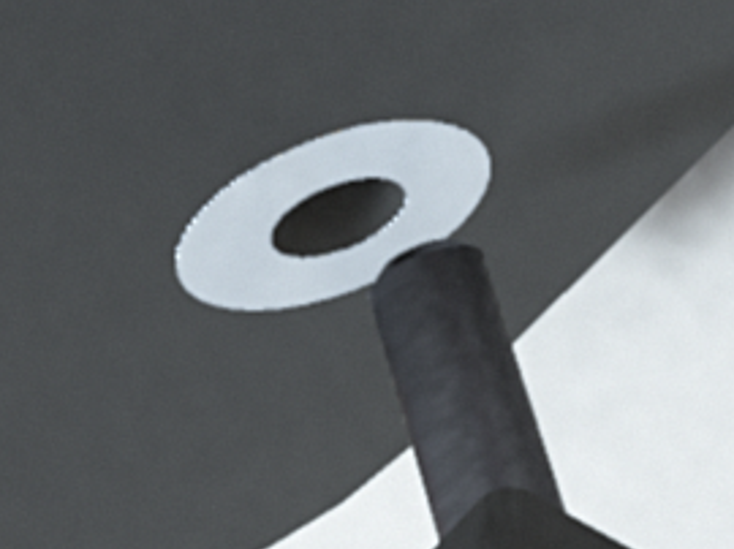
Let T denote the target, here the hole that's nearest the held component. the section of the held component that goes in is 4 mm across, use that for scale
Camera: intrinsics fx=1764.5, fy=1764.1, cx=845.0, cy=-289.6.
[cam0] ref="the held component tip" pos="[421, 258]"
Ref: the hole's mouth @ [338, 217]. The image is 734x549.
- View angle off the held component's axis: 69°
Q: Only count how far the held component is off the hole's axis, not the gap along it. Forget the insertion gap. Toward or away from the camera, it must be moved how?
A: Toward the camera
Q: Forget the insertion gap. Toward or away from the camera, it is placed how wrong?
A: Too far away from the camera
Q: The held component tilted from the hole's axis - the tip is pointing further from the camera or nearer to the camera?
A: Nearer
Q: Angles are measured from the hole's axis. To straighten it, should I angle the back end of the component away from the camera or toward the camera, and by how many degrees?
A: Toward the camera, 6 degrees
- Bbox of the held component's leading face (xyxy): [381, 238, 461, 279]
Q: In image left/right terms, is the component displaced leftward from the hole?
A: No
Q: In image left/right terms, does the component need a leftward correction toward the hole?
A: Yes
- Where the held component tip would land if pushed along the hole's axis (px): [405, 211]
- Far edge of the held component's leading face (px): [425, 272]
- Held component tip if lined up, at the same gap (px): [354, 266]
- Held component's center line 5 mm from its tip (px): [463, 397]
